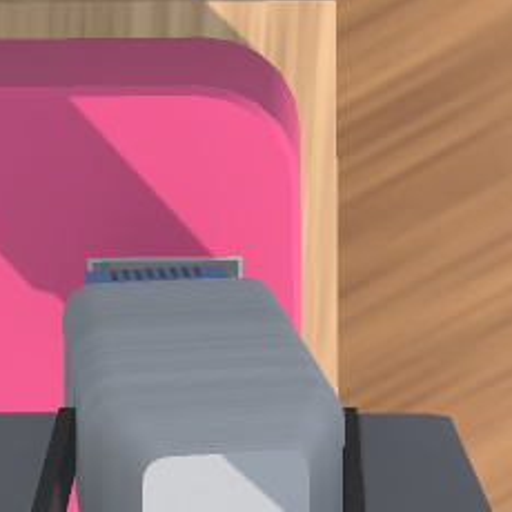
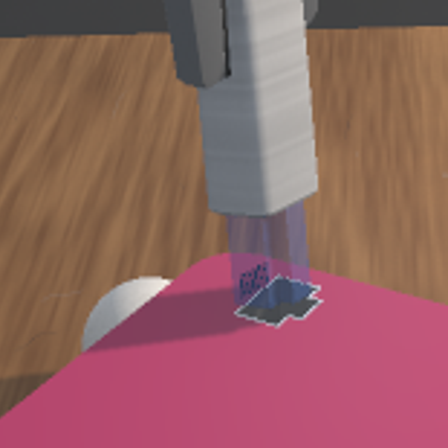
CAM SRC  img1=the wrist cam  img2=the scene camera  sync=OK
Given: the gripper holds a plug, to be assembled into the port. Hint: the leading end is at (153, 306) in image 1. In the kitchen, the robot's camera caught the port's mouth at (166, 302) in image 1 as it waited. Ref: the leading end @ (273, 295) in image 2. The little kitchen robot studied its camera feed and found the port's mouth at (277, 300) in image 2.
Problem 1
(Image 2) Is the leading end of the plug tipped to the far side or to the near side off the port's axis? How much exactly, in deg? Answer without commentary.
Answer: near side, 11.8°
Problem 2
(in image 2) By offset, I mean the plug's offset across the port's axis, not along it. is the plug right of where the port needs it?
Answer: no
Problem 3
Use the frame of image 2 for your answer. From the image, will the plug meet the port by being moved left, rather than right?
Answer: No
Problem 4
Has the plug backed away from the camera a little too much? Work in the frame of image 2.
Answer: No
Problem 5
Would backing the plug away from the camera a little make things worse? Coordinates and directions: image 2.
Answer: No
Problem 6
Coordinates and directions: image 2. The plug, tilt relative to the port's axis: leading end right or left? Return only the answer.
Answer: right
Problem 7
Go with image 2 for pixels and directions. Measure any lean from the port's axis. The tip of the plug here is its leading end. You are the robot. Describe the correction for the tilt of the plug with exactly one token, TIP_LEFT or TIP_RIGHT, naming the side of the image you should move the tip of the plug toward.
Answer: TIP_LEFT
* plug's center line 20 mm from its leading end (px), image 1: (176, 369)
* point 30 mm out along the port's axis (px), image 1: (140, 463)
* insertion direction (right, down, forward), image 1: [-0.02, -0.16, 0.99]
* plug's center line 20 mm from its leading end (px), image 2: (261, 170)
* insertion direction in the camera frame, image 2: [0.06, 0.92, 0.40]
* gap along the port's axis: 1 mm
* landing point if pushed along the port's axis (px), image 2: (273, 303)
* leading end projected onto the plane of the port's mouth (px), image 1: (154, 300)
